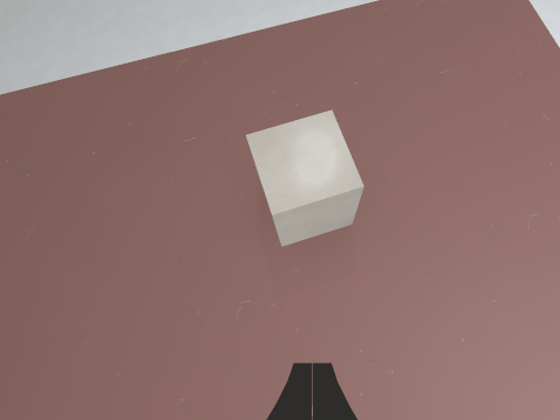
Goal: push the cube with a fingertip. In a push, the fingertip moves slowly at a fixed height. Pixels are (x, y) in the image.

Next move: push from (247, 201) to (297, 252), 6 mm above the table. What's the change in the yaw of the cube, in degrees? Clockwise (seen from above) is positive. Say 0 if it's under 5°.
-20
